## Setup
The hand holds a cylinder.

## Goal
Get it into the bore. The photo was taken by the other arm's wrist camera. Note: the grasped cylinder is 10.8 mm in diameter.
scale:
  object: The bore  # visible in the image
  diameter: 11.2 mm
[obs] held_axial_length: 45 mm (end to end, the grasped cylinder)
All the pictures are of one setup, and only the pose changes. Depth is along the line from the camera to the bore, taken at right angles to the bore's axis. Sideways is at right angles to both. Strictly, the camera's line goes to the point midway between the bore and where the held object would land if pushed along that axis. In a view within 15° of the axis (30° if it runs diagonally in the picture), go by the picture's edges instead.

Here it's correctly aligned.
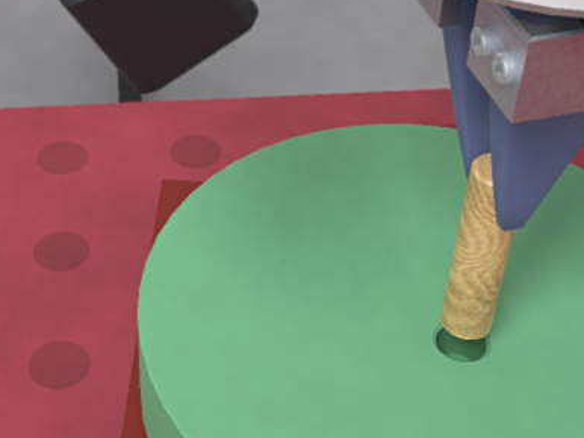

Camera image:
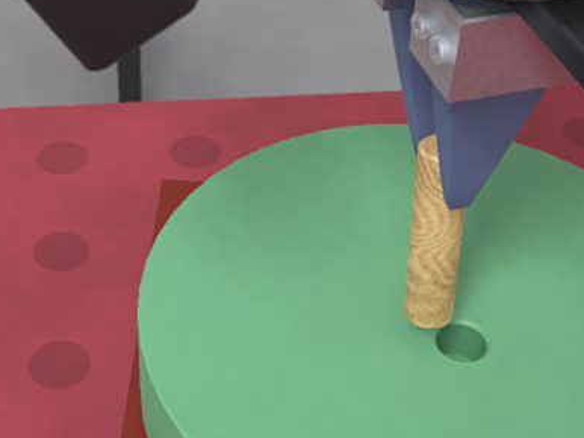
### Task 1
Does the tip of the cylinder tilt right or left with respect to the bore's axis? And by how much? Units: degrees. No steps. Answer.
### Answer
4° right
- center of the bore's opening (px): [461, 340]
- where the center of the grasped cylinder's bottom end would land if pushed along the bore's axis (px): [426, 323]
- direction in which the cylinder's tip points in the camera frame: [0.05, 0.85, 0.53]
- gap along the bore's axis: 3 mm

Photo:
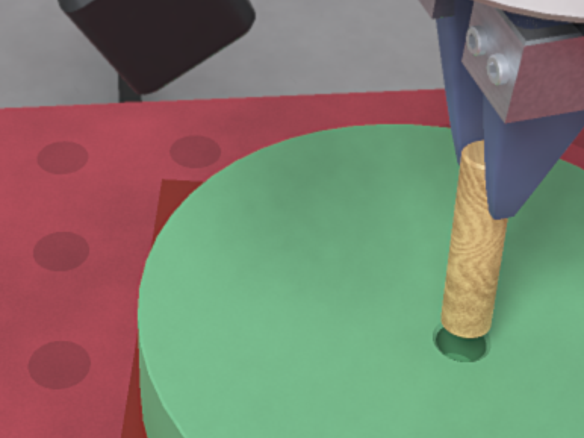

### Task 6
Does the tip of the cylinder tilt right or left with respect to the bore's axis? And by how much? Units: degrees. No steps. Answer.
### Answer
3° right
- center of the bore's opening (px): [461, 340]
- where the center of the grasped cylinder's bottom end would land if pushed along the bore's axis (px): [461, 339]
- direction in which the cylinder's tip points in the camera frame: [0.04, 0.84, 0.54]
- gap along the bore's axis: 5 mm

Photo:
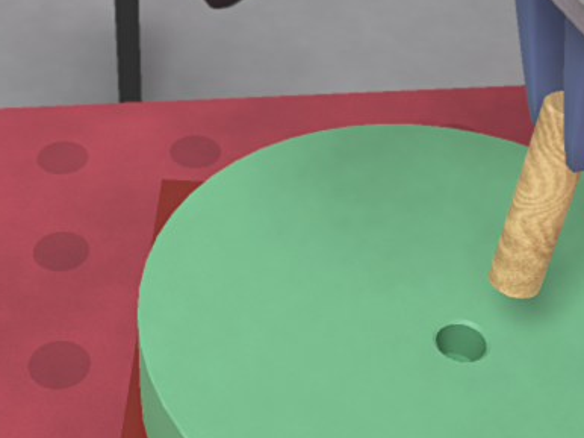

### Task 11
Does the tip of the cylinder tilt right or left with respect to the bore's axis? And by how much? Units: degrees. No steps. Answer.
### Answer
4° left
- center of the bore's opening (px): [461, 340]
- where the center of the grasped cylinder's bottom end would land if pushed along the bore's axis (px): [497, 346]
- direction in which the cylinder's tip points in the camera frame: [-0.08, 0.82, 0.56]
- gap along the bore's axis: 20 mm

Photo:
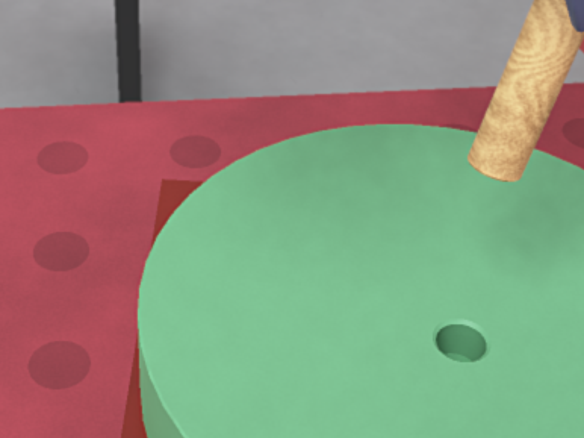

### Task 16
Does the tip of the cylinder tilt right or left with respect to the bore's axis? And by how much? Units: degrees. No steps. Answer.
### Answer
10° left
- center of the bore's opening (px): [461, 340]
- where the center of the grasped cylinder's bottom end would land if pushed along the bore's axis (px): [454, 345]
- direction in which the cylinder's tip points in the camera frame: [-0.26, 0.87, 0.42]
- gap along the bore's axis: 52 mm
